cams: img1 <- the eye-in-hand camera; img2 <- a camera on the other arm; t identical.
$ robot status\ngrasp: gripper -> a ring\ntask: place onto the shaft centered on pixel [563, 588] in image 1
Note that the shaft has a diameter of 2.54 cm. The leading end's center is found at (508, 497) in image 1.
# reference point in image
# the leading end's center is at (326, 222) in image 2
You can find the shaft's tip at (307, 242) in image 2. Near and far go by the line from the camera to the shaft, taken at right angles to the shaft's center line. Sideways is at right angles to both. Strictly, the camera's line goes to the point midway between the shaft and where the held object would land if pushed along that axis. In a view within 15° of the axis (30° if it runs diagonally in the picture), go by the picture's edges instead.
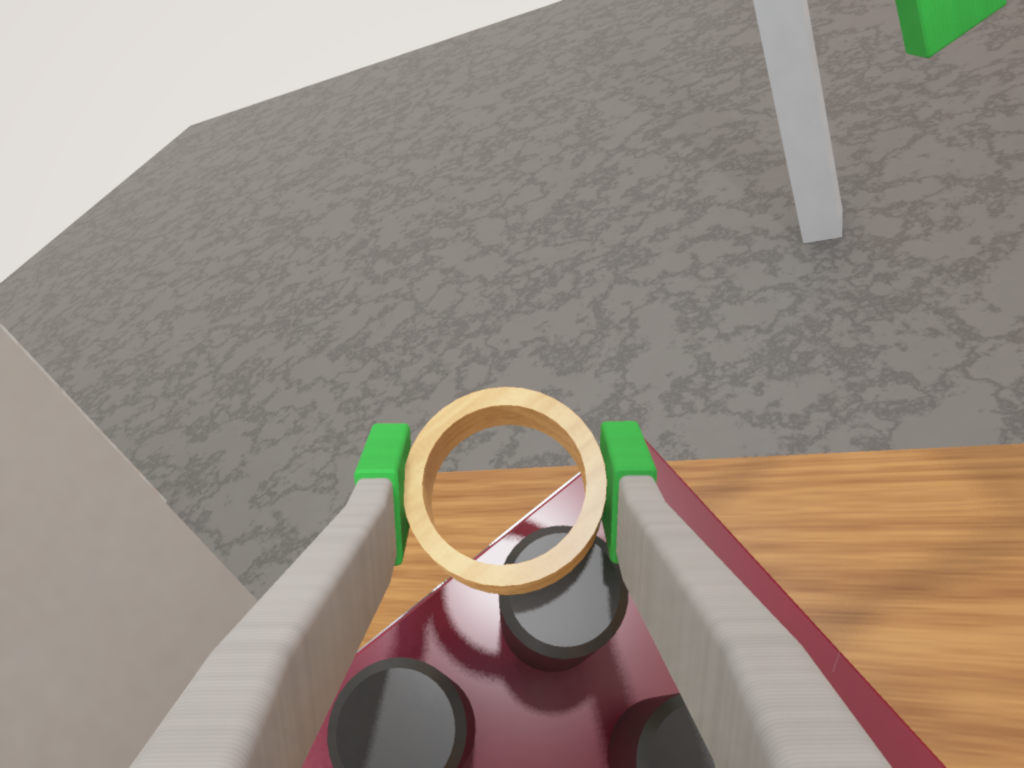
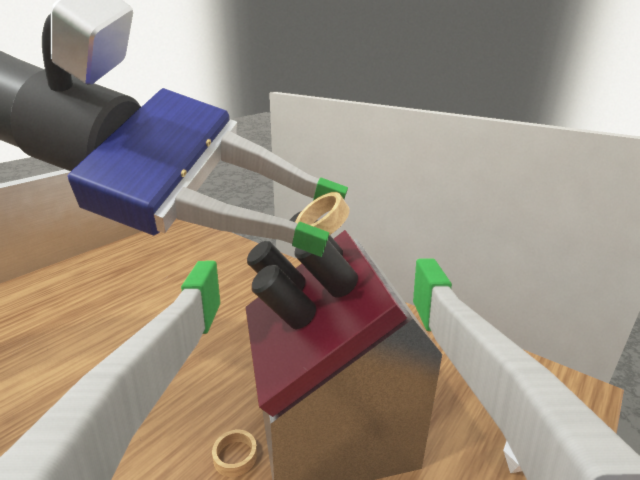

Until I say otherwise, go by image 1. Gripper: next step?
Swing the ring's tail end 3.8° right, pivoting on its leading end. Shift the ring 10.7 mm right and 16.7 mm down in the image. Then push it straight on.
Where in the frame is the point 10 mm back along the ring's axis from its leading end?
(504, 484)
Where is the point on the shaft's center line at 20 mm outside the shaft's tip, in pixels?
(571, 570)
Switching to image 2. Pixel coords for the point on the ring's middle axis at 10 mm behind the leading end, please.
(318, 212)
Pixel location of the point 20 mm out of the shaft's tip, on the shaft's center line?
(289, 223)
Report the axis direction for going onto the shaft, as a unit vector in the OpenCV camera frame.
[0.57, 0.66, 0.49]
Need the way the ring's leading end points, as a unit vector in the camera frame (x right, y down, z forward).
[0.55, 0.71, 0.44]
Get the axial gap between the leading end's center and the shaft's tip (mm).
4.1
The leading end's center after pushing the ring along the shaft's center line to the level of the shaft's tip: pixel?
(330, 226)
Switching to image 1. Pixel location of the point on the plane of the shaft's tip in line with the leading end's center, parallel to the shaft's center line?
(508, 502)
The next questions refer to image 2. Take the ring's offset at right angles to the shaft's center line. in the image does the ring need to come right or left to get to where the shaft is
left
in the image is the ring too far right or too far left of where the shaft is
too far right
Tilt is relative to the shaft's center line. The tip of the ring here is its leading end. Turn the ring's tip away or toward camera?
away
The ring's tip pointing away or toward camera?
toward
